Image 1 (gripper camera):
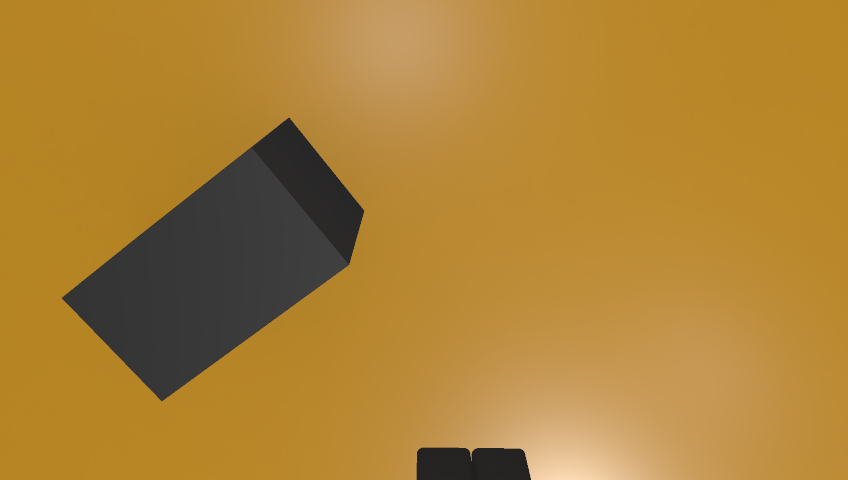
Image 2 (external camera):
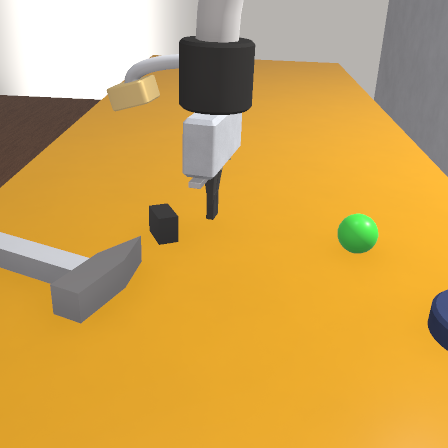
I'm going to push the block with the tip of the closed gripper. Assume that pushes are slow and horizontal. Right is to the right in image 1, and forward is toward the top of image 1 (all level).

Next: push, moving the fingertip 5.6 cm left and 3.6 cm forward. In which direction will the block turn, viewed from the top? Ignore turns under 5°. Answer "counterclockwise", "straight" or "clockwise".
clockwise
